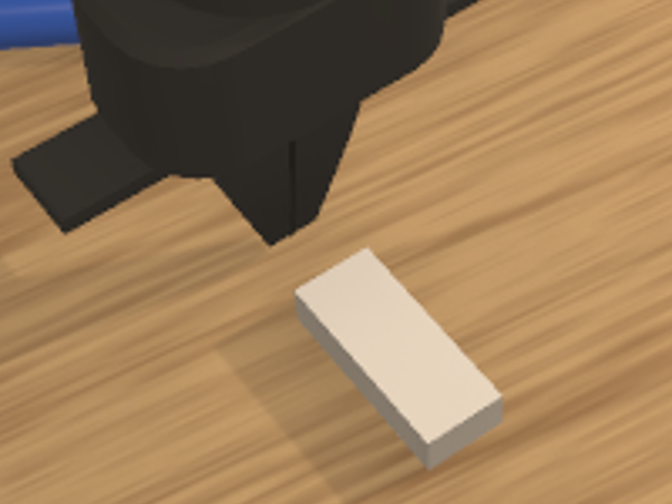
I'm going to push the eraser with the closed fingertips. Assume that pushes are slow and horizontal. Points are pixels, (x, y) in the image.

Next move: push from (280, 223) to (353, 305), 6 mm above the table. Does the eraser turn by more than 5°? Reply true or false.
false
